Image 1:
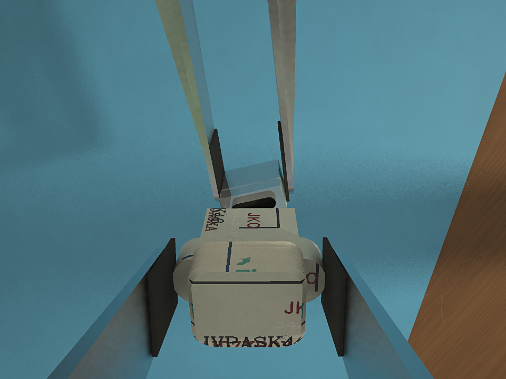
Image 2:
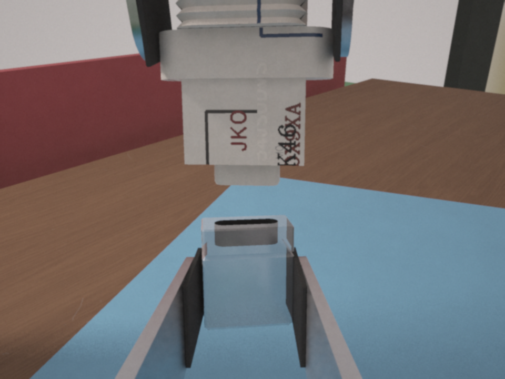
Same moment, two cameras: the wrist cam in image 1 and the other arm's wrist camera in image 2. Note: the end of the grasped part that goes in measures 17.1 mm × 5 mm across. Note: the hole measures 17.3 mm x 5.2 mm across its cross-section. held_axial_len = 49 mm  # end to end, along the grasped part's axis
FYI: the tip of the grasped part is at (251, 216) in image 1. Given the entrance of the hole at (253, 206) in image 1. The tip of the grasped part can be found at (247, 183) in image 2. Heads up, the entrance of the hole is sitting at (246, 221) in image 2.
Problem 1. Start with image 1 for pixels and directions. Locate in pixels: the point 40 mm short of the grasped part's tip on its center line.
(248, 287)
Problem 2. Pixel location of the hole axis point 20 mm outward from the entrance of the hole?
(252, 234)
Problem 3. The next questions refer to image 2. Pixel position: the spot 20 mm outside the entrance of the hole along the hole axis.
(245, 148)
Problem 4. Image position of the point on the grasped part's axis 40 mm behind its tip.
(245, 21)
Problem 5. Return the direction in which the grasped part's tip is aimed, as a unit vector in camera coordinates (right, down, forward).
[0.01, 0.98, 0.21]
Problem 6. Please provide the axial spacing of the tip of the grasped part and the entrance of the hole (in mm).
11 mm
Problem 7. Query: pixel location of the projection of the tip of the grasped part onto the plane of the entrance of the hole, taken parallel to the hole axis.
(247, 223)
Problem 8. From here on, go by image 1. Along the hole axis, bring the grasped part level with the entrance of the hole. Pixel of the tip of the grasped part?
(252, 202)
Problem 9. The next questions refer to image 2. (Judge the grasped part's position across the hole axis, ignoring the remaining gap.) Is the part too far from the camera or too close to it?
Too close to the camera, by 2 mm.
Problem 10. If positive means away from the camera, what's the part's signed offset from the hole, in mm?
-2 mm
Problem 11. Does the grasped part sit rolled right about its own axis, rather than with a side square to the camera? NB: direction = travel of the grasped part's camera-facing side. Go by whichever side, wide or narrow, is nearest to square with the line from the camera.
no
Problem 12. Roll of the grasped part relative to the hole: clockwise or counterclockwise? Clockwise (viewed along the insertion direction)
clockwise
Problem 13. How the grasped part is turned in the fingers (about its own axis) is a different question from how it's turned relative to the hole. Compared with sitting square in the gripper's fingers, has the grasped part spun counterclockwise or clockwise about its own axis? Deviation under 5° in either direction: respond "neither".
neither
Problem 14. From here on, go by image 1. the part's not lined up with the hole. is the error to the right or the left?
to the left
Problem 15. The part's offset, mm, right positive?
-1 mm
